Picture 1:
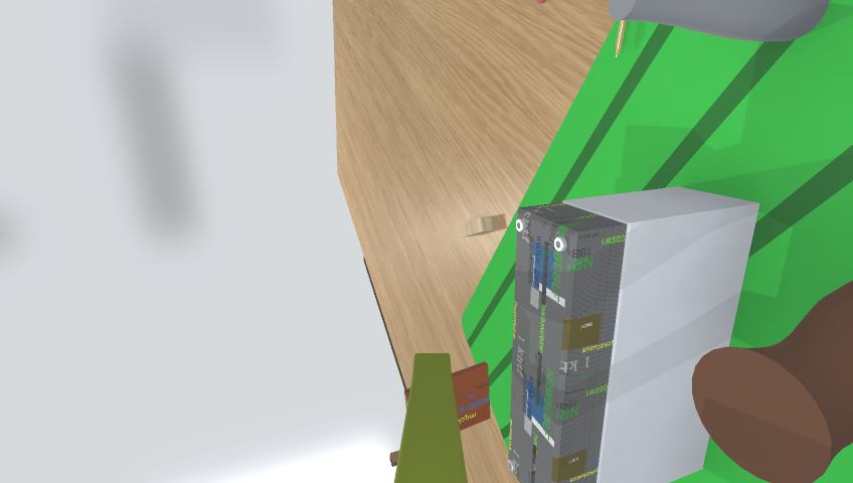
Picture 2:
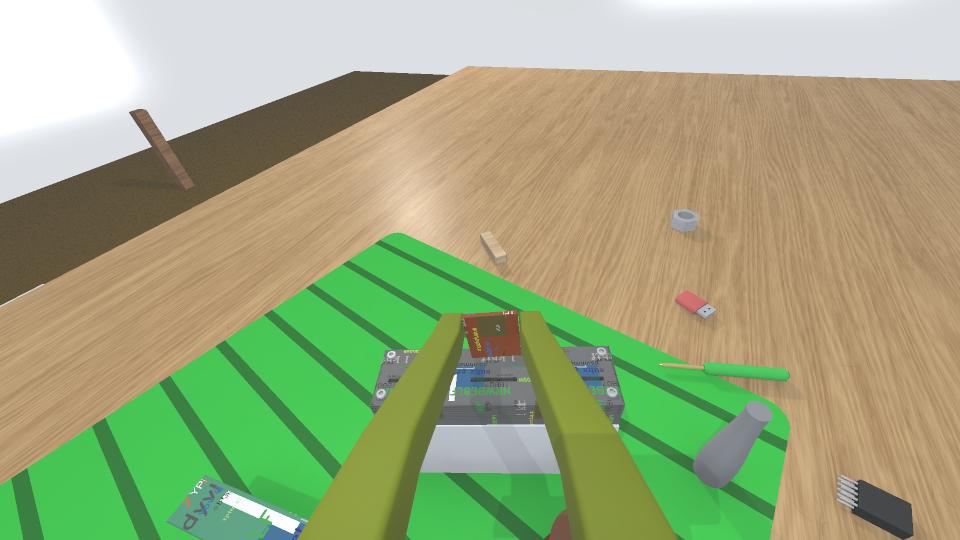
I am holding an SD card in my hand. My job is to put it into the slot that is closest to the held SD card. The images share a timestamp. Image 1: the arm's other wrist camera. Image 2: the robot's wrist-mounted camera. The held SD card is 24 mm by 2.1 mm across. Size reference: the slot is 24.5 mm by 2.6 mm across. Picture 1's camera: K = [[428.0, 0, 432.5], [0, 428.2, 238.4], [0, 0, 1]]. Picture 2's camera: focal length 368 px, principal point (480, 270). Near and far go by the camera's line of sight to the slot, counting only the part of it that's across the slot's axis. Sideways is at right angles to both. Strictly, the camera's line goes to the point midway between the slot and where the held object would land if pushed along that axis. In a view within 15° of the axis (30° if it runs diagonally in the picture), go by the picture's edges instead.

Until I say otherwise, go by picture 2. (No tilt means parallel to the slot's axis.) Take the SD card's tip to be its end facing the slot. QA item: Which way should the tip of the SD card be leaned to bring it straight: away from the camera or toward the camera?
The tip should be leaned 3.7° toward the camera.

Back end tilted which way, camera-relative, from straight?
Toward the camera.

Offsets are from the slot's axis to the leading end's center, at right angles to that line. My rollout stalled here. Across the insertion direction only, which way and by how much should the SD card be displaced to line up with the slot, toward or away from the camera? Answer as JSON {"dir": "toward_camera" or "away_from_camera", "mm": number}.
{"dir": "away_from_camera", "mm": 1.6}

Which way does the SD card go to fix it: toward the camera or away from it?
Away from the camera, 1.6 mm.

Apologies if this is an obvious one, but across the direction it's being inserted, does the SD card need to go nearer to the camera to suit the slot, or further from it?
further

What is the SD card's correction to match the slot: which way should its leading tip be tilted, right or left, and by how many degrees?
Left, 3.3 degrees

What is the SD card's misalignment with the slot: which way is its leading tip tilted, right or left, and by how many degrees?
Right, 3.3 degrees

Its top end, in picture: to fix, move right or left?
right

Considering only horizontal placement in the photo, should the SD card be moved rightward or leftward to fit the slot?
It should be moved leftward.
